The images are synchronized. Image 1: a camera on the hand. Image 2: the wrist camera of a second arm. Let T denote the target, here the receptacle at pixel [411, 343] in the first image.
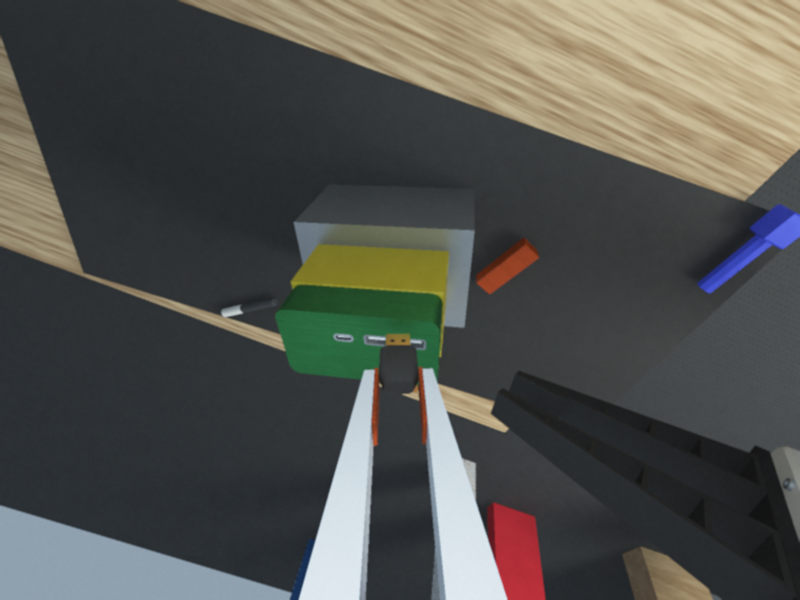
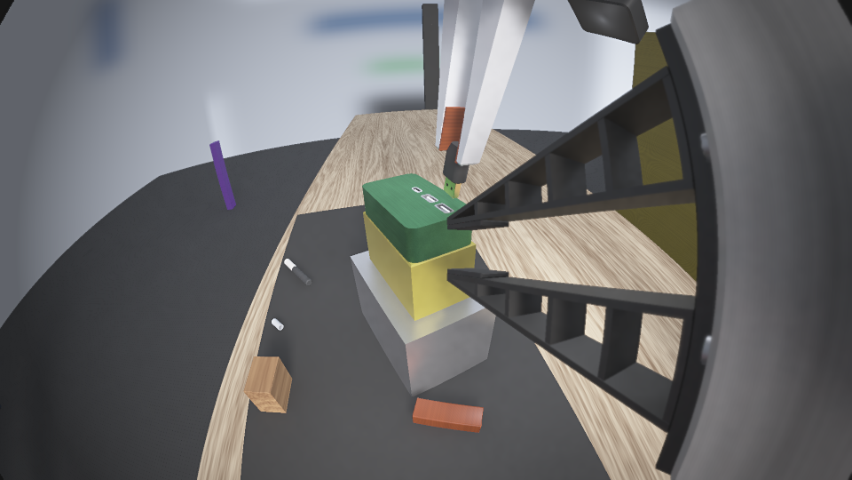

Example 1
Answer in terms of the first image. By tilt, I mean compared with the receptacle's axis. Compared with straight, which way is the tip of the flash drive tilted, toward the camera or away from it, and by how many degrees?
Away from the camera, 6°
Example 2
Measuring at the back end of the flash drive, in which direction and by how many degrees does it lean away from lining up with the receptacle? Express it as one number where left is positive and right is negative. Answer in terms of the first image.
-9°
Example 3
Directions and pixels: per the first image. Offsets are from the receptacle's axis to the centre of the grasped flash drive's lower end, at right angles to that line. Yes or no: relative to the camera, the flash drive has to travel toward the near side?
No
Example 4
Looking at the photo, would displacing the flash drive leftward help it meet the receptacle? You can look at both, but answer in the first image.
No
